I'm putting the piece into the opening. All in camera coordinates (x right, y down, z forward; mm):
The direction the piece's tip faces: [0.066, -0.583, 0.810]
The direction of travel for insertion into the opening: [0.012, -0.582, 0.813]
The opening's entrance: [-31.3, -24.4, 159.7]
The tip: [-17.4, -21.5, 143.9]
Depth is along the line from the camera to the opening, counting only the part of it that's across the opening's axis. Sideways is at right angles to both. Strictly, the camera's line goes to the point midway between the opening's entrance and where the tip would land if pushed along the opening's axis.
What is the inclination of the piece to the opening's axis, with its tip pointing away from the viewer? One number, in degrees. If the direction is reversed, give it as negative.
-1
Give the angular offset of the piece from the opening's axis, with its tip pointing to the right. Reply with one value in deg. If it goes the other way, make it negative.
3
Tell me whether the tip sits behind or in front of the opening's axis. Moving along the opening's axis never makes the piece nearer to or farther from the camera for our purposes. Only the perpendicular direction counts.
In front
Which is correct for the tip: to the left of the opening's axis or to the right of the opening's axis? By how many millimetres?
Right, 11 mm
